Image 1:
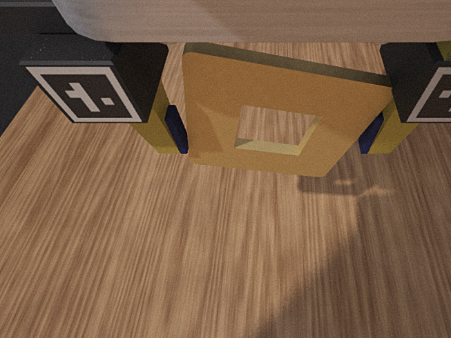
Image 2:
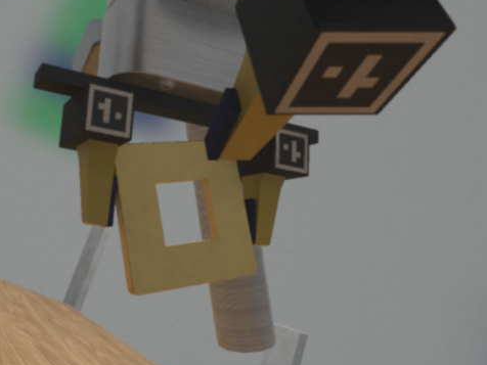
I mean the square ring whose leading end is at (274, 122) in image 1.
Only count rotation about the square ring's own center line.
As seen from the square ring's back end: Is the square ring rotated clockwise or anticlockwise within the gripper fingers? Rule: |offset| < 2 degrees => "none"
clockwise

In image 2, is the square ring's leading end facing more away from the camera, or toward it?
toward

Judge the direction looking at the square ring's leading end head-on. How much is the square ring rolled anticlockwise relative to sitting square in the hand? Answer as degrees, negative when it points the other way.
13
